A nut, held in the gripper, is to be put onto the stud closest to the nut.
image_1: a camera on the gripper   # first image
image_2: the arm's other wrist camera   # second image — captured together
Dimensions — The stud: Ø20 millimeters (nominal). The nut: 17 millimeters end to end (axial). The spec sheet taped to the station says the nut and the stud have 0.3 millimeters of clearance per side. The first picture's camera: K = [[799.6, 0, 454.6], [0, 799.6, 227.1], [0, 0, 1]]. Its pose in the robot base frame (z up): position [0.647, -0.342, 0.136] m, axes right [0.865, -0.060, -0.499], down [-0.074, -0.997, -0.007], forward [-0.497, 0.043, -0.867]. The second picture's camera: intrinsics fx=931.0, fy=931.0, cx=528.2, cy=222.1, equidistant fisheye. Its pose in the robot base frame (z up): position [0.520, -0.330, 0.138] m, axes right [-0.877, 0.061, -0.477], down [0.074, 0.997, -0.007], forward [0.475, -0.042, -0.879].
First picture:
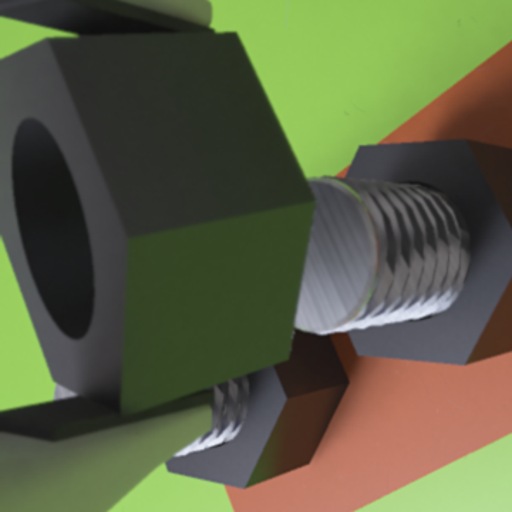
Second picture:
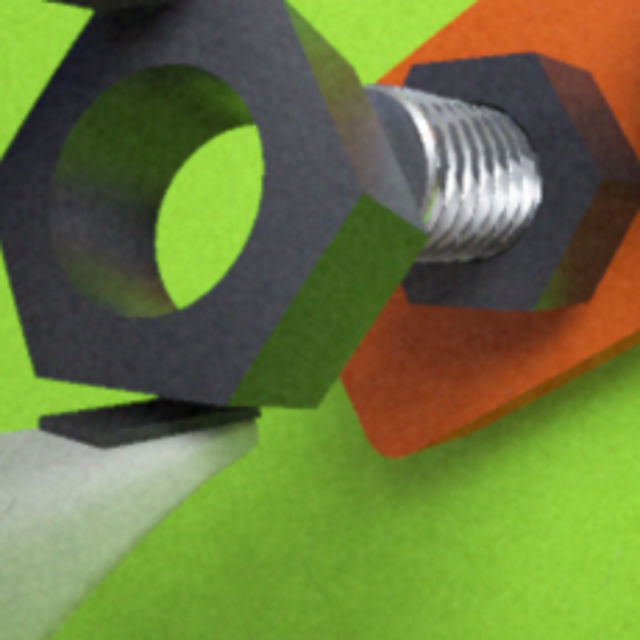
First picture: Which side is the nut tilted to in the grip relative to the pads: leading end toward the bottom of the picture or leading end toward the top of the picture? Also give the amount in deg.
Up, 11°
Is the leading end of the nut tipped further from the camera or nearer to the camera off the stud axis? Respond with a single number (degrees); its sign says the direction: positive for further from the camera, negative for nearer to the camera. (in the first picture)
-17
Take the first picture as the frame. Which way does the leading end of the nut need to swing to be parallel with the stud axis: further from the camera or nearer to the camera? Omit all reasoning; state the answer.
Further
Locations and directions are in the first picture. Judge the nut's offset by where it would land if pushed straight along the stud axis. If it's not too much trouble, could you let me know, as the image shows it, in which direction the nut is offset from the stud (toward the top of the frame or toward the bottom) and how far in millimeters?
Toward the top of the frame, 6.1 mm
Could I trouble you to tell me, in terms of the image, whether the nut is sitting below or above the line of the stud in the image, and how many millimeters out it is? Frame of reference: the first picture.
Above, 6.1 mm
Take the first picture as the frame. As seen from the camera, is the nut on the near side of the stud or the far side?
near
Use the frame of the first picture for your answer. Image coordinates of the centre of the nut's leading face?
(221, 199)
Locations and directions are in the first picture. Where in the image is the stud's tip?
(310, 254)
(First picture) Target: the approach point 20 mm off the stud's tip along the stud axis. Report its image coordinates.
(180, 258)
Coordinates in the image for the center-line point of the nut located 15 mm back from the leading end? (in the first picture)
(72, 226)
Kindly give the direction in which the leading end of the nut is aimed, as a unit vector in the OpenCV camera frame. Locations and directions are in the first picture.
[0.72, -0.19, 0.67]
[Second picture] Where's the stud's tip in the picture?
(359, 172)
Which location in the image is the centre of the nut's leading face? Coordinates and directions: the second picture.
(246, 229)
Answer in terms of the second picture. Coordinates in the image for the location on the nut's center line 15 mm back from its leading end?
(161, 192)
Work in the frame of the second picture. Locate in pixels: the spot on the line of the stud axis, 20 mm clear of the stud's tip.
(222, 161)
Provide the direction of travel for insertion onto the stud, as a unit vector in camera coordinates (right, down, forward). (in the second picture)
[0.48, 0.01, 0.88]
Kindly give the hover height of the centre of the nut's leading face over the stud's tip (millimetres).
15.7 mm
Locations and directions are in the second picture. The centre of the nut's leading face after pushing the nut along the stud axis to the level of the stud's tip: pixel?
(350, 229)
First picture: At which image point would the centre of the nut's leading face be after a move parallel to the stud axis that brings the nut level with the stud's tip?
(318, 204)
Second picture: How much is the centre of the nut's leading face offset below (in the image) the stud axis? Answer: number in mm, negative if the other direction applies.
6.2
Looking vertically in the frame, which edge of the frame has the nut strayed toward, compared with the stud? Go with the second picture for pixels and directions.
The bottom edge
